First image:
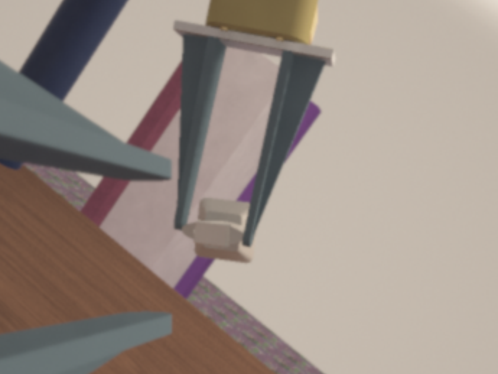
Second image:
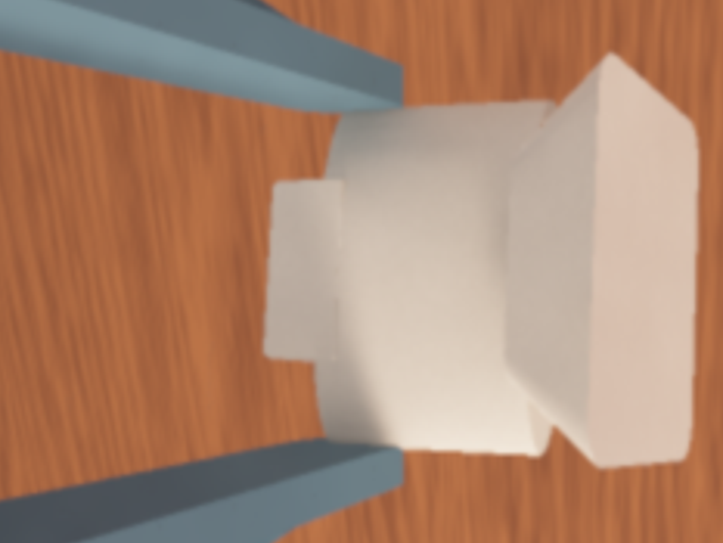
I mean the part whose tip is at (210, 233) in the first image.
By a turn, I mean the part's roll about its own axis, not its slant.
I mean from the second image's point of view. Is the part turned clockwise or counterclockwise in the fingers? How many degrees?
Clockwise, 6°
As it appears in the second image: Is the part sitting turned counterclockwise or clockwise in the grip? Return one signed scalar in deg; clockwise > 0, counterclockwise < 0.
6
